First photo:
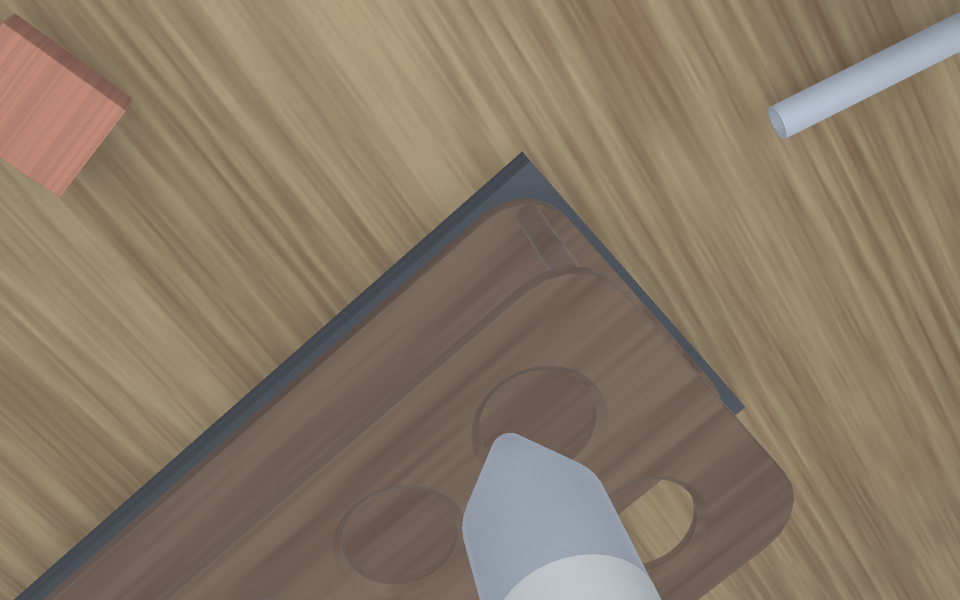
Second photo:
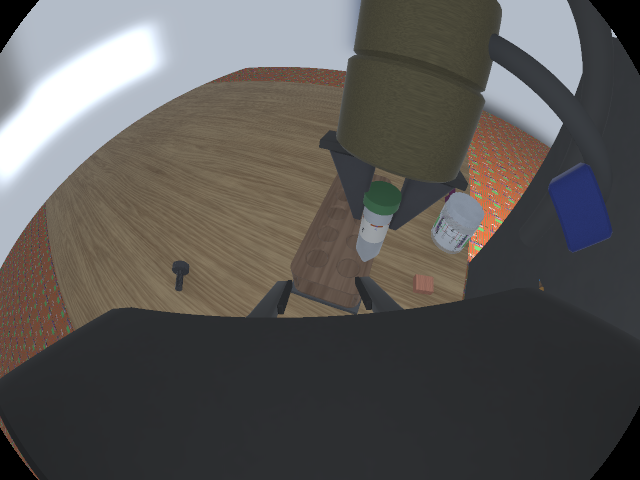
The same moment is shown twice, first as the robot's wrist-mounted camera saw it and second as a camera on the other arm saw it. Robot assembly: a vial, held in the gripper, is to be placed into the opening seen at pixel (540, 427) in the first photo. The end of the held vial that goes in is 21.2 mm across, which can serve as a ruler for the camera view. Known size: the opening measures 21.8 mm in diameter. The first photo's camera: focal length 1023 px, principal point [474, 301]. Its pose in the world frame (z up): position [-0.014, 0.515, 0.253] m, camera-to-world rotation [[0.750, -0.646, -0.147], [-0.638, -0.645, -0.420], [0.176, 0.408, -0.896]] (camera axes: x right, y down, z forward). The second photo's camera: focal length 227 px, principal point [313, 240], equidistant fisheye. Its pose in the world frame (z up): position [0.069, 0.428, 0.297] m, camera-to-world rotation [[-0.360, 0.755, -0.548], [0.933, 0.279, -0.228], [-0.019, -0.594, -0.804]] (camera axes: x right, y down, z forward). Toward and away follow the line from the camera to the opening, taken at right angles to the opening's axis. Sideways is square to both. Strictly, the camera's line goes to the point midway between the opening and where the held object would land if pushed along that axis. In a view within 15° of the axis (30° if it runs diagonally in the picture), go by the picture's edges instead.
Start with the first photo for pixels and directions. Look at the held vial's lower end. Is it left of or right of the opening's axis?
left

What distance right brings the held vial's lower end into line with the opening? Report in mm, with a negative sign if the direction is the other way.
6

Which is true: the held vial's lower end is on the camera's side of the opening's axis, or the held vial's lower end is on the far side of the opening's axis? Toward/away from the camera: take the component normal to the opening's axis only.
camera's side

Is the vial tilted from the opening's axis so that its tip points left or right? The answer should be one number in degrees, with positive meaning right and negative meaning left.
0

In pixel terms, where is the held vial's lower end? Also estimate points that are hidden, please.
[508, 447]

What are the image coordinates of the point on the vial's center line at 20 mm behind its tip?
[537, 523]

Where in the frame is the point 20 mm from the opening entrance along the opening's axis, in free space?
[569, 492]

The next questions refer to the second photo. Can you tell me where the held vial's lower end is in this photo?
[364, 259]

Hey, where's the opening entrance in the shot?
[348, 266]

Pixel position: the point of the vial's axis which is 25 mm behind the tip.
[369, 243]

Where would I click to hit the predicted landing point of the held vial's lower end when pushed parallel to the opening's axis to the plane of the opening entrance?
[361, 269]

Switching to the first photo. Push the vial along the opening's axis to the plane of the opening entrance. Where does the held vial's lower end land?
[486, 390]
